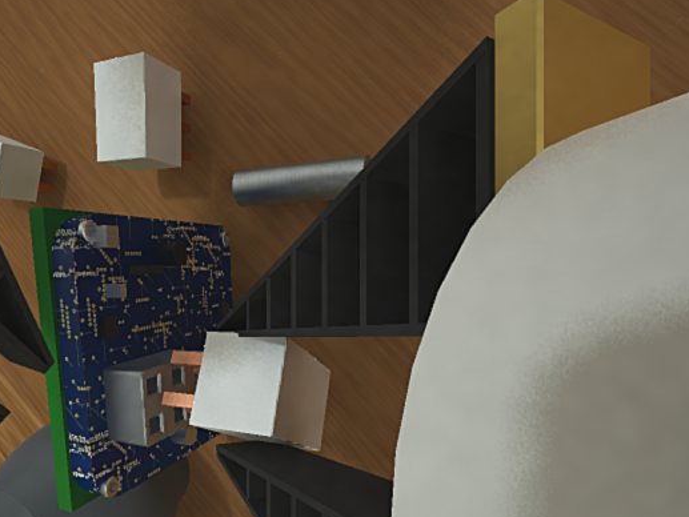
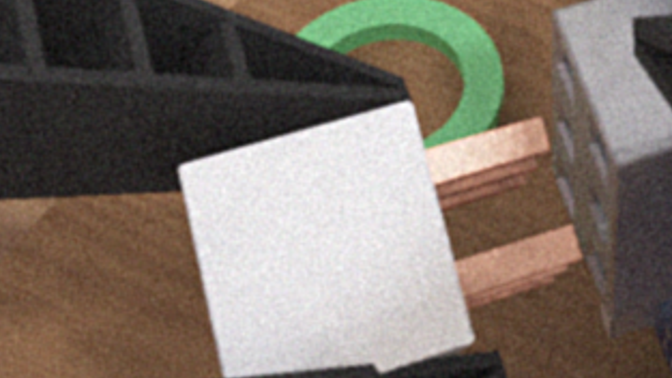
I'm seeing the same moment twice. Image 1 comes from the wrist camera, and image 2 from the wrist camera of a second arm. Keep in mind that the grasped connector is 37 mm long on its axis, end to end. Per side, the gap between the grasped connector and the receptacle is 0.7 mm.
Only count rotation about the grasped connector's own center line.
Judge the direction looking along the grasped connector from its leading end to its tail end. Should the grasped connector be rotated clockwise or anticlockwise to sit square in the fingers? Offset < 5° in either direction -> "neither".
clockwise

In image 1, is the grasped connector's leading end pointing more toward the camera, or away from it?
away
